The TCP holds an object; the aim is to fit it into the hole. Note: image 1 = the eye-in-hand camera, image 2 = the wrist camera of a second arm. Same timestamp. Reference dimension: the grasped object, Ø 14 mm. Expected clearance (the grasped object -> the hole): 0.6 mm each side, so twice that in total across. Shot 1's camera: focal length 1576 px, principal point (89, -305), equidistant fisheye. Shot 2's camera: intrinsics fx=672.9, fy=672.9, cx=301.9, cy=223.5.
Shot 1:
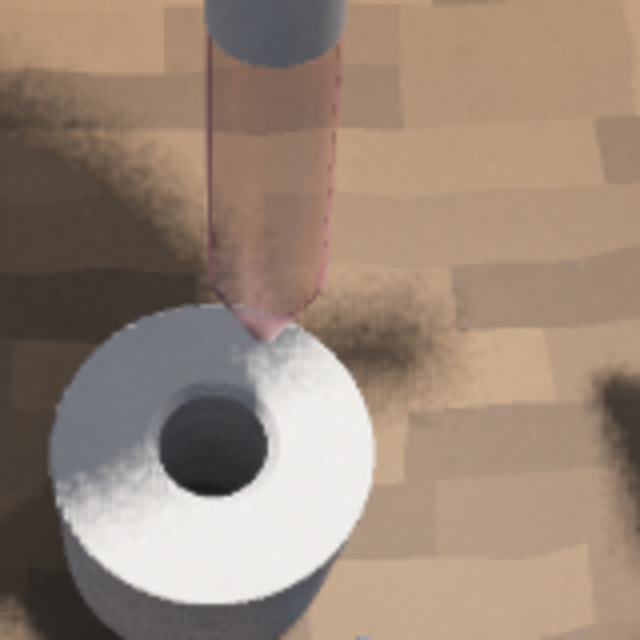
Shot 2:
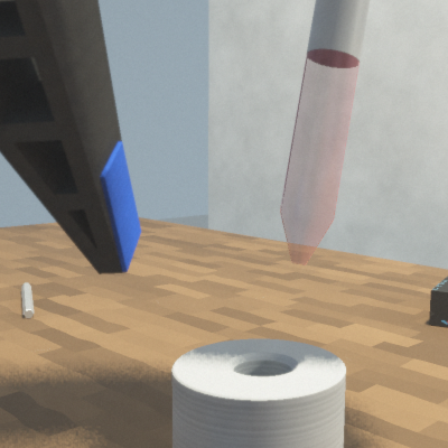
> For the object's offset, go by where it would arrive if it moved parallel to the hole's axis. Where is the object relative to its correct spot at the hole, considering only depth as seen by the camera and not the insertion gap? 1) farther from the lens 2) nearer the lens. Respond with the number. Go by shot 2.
1
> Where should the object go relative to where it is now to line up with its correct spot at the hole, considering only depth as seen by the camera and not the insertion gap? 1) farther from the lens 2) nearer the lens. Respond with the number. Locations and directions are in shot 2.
2
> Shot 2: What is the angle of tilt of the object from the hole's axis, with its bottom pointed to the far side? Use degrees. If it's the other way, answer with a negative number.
-12
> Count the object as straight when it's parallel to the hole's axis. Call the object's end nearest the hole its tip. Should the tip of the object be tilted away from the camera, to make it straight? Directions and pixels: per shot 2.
Yes
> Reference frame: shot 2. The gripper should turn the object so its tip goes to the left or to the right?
So the tip goes to the right.
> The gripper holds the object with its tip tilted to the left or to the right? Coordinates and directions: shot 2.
The tip is tilted to the left.
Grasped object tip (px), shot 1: (264, 331)
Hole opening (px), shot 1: (213, 442)
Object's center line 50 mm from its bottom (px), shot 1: (274, 47)
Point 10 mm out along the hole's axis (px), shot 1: (216, 421)
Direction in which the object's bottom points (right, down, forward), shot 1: [0.06, 0.85, 0.52]
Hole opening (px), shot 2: (262, 363)
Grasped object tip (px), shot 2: (298, 264)
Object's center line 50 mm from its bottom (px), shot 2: (330, 74)
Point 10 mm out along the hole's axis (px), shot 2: (263, 326)
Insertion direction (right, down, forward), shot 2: [-0.02, 0.99, 0.14]
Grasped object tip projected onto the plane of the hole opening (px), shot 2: (296, 362)
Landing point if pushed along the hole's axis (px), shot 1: (251, 395)
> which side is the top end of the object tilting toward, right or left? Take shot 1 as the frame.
left
